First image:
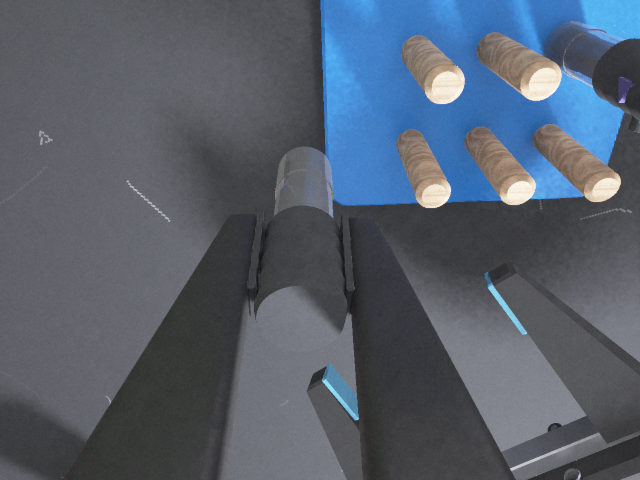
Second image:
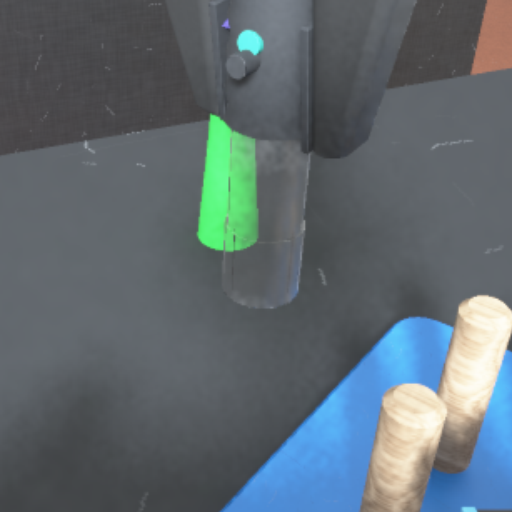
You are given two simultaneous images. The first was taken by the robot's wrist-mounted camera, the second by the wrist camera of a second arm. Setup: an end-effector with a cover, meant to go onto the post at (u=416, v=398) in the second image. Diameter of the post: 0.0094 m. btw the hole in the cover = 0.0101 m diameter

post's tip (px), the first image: (434, 195)
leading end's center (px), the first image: (304, 170)
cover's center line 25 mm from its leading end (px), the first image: (303, 221)
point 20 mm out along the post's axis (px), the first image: (453, 236)
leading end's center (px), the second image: (259, 286)
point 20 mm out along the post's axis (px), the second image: (442, 288)
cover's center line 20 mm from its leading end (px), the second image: (267, 186)
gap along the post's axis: 0.2 mm
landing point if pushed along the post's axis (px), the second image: (259, 287)
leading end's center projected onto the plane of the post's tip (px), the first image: (304, 170)

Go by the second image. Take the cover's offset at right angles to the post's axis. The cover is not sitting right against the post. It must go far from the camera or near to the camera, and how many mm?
Near to the camera, by 22.0 mm.

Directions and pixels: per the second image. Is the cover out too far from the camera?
Yes
